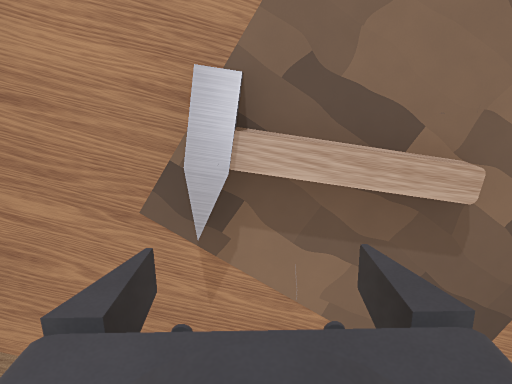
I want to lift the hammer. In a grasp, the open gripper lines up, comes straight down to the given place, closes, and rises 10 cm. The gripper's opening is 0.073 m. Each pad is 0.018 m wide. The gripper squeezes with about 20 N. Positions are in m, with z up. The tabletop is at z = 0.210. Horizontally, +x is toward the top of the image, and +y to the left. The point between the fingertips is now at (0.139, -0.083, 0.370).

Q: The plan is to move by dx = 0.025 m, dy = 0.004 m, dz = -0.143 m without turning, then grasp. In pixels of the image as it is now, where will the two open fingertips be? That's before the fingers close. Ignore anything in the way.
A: (197, 141) and (300, 139)

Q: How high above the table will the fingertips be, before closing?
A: 0.017 m

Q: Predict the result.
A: A finger hits the hammer on the way in.
